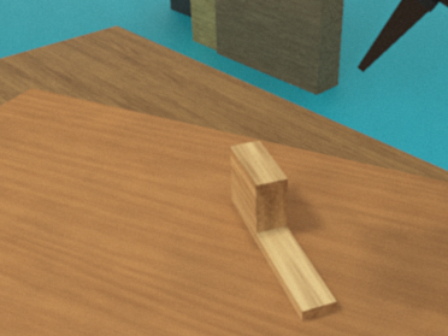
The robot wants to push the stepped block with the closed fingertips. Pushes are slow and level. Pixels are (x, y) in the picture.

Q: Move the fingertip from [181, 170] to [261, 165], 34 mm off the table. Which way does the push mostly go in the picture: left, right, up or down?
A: right

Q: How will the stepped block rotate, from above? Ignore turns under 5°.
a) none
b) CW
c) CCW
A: b
